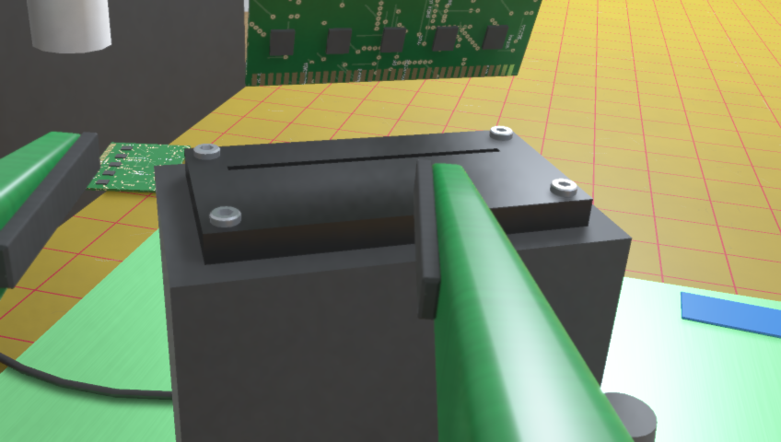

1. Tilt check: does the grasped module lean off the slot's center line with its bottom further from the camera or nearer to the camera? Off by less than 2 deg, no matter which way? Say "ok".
Further
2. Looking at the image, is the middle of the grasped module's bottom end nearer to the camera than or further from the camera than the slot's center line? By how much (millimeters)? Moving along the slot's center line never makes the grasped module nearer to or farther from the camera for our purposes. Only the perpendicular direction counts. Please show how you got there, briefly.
Bottom at (388, 79), slot at (370, 158)
Gap along the axis ≈ 20.7 mm
Pushed straight in, it lands at (384, 152)
Its miss has a component of 6.6 px further from the camera
Scale that way ≈ 1.4 px/mm
Offset = 6.6 / 1.4 = 4.7 mm
=> 4.7 mm further
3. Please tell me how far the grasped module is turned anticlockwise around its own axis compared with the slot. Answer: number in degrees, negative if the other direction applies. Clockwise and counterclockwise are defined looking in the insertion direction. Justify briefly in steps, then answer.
Across its bottom, its midline runs from (251, 85) to (511, 74)
Matched to the slot, that would run from (251, 83) to (511, 76)
So it's rolled about 1° anticlockwise
=> 1
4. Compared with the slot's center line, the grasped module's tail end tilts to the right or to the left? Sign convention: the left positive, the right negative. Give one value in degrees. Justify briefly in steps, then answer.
Bottom at (388, 79)
20 mm back along its center line: (401, 14)
If it were straight, that would be at (392, 2)
The difference has a component of 9.1 px to the right
At about 4.02 px/mm, that's 9.1 / 4.02 = 2.3 mm
Its tail end leans asin(2.3 / 20) = 7° that way, so its bottom points to the left
=> -7
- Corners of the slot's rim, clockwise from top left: (229, 166), (494, 148), (498, 151), (231, 170)
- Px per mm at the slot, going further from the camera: 1.4
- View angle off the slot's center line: 67 deg
